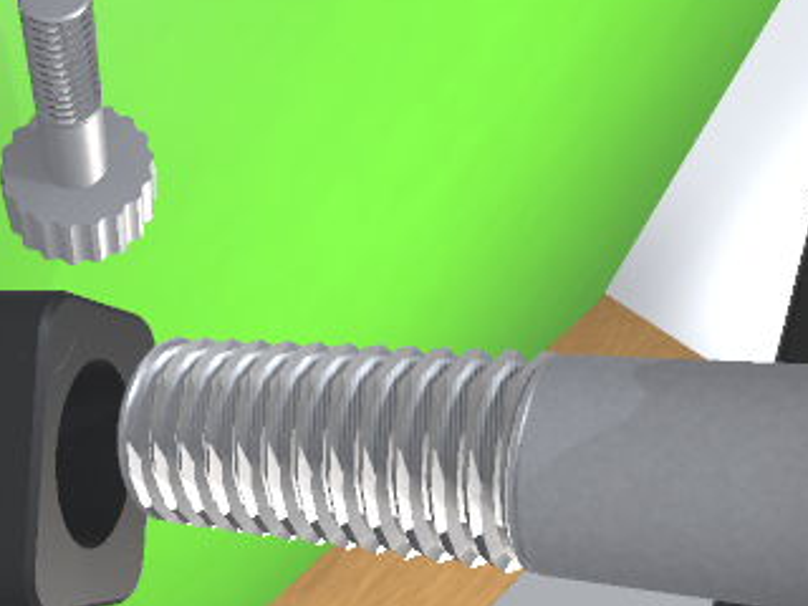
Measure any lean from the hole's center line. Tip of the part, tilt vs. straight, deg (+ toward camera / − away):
-13.3°
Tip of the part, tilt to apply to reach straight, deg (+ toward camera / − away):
13.3°
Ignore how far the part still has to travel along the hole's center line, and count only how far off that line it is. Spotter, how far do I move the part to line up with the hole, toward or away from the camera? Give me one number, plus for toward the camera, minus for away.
-1.8 mm
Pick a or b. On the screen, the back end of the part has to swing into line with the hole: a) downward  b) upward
b
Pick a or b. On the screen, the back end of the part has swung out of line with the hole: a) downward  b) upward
a
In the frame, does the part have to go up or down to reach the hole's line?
It has to go down in the frame.
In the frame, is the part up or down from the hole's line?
It's up from the line in the frame.
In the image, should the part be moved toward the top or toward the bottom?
Bottom
